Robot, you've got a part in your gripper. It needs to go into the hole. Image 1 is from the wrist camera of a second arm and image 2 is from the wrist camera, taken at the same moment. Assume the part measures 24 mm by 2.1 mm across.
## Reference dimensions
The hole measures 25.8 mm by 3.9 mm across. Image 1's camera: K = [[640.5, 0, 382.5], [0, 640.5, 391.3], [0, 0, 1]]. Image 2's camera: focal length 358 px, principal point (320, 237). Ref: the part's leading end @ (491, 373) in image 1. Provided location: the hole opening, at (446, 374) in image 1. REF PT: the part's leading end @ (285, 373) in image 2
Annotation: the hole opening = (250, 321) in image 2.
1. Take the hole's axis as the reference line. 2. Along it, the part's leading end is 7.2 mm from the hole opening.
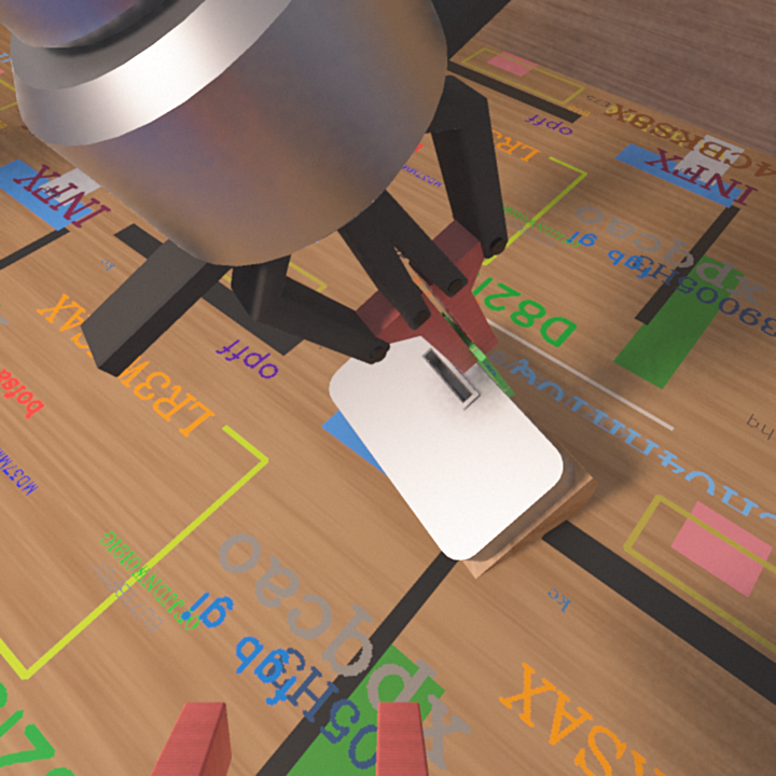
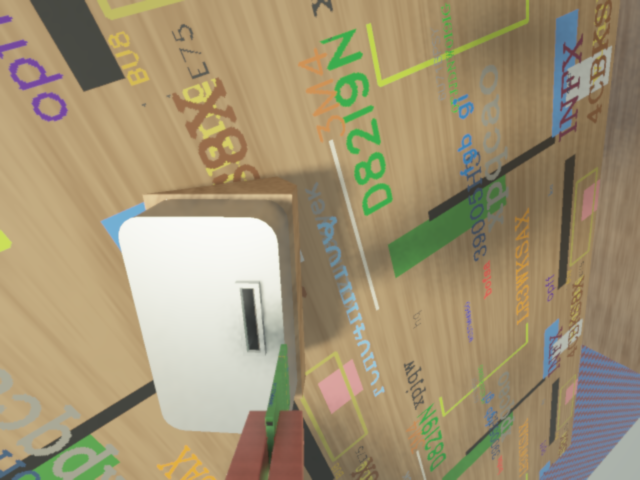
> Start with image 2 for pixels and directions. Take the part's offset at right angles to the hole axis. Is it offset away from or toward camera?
Away
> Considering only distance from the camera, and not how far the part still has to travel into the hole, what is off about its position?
It is too far from the camera
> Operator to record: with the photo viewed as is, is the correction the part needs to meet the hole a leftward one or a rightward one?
Leftward
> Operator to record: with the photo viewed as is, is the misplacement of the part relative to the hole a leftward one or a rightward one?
Rightward
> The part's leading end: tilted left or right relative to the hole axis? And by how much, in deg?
2° left
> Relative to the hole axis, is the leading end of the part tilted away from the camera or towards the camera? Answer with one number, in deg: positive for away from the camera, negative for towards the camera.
5
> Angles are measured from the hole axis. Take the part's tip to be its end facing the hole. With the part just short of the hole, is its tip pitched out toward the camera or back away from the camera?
Back away from the camera
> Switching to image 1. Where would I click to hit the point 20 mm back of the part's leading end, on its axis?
(473, 350)
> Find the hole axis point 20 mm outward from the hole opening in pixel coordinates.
(426, 358)
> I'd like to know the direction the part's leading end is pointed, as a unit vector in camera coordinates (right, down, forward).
[0.44, 0.36, 0.82]
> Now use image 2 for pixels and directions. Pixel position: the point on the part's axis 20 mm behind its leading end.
(278, 418)
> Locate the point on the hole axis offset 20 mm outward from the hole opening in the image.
(233, 360)
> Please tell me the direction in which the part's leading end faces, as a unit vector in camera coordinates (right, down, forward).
[0.02, -0.30, 0.95]
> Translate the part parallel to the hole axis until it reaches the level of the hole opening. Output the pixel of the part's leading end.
(289, 359)
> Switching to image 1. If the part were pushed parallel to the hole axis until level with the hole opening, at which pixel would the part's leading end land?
(497, 379)
